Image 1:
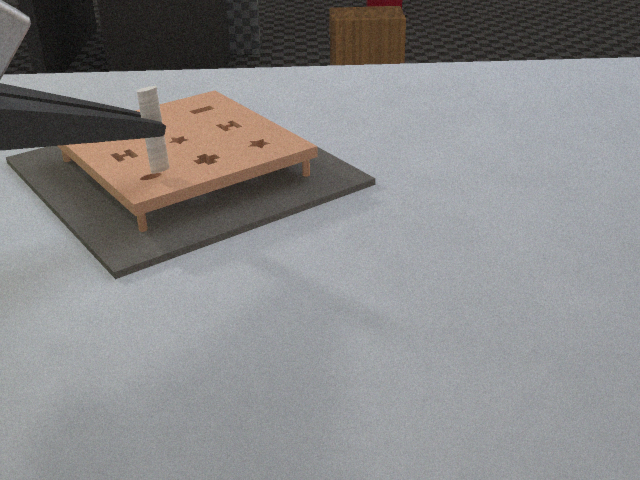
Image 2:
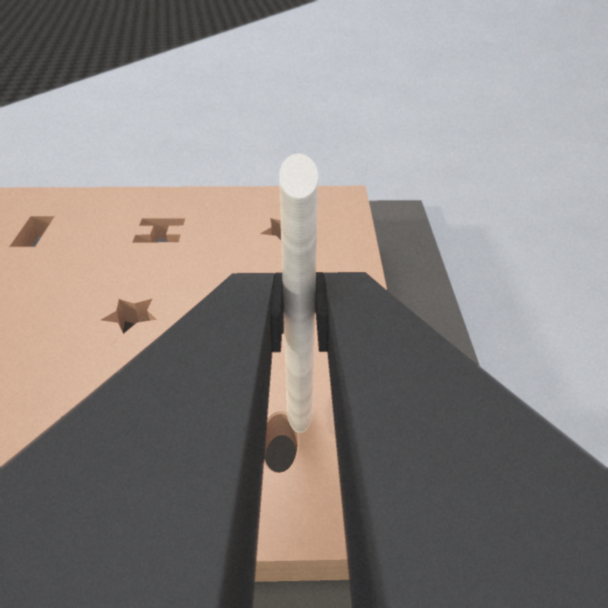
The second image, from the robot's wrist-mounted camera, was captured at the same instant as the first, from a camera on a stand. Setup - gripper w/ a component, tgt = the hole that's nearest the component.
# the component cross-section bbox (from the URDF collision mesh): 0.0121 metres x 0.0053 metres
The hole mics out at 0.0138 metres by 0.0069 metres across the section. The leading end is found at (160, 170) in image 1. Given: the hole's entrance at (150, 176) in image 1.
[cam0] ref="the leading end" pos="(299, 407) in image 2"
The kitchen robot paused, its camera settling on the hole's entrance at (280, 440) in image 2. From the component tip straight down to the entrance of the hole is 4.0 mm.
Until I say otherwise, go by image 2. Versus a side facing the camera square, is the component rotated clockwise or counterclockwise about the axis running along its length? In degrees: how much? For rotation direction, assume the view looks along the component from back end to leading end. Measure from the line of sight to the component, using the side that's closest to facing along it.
0 degrees
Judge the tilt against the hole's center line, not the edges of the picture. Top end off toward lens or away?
toward
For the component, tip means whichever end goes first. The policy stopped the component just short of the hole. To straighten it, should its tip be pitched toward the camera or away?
Its tip should be pitched toward the camera.
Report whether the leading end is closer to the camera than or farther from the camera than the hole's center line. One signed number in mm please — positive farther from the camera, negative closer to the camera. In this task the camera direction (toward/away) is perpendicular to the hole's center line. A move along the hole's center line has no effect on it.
4.8
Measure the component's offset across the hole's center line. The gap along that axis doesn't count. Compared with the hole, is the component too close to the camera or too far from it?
Too far
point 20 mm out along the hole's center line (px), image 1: (146, 145)
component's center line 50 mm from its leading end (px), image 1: (146, 90)
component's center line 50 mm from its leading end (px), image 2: (298, 182)
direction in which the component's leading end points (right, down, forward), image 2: [-0.01, 0.74, 0.67]
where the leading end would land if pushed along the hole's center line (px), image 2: (300, 420)
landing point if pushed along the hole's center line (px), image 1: (161, 176)
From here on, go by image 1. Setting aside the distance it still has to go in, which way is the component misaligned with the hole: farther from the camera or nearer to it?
Nearer
